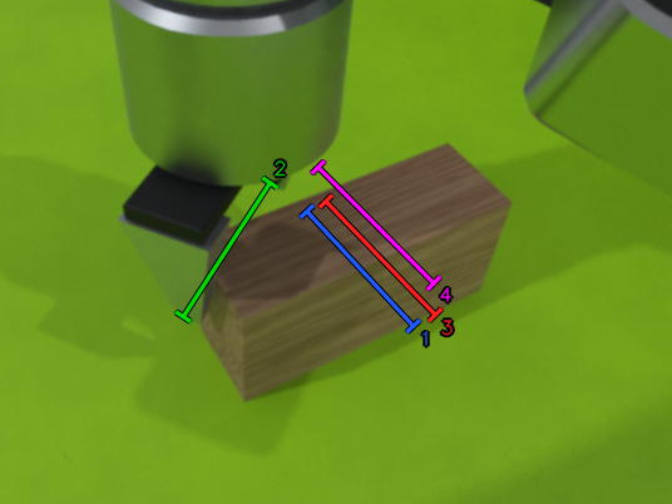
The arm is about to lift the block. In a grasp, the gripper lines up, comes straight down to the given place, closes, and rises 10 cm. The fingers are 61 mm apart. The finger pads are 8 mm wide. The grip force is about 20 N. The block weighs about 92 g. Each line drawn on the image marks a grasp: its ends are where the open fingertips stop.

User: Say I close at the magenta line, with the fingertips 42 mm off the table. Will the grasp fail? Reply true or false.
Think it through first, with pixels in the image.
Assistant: Open fingertips: (318, 167) and (433, 283)
Way in: clear.
The fingers overlap it by 4 mm from their tips.
Width at the pads: 33 mm
Once gripped, the pads press on it head-on.
Weight: about 92 g
Center of mass: (349, 268), 7 mm horizontally from the middle of where it's gripped
The pads can hold that.
Answer: false
